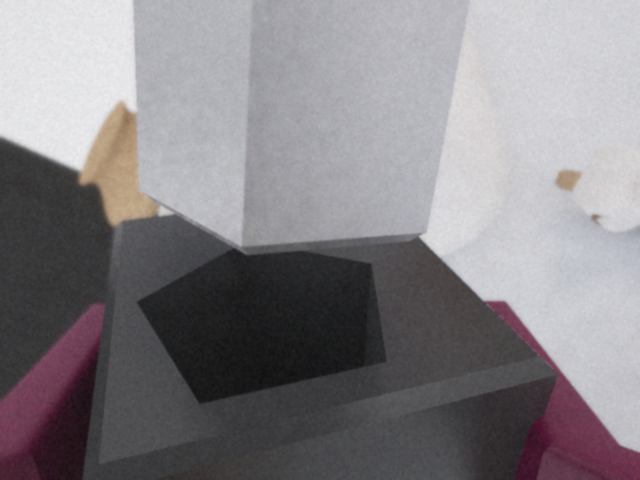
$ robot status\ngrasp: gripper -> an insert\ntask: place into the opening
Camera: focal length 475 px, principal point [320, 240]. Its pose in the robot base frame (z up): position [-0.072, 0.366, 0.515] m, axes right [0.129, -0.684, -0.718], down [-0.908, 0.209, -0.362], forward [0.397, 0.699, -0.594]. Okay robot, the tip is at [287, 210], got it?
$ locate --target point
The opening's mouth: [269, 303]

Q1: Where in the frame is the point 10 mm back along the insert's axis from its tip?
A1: [295, 104]

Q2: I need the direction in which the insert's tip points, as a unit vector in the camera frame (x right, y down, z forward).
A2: [-0.10, 0.93, 0.34]

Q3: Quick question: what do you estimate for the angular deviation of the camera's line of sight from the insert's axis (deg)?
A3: 73.0

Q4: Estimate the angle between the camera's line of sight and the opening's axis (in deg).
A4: 53.0

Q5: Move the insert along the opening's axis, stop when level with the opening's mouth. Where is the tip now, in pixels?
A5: [289, 301]

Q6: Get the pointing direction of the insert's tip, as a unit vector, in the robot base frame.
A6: [-0.72, 0.50, -0.47]

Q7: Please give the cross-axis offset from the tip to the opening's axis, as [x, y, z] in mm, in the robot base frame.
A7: [-0.7, 1.2, 1.7]

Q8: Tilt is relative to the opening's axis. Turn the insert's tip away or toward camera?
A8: away

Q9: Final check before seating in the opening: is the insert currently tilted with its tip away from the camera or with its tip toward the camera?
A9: It is tilted with its tip 8.8° toward the camera.

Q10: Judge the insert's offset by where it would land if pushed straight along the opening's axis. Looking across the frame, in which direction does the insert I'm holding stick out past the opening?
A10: To the right.

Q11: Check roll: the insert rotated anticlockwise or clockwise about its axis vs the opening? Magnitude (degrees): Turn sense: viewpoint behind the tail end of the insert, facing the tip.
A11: 7.9° anticlockwise

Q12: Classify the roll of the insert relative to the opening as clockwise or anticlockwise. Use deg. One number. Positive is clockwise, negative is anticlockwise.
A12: -7.9

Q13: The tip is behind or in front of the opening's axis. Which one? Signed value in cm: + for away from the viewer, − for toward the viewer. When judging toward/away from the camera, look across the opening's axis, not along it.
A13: 0.03
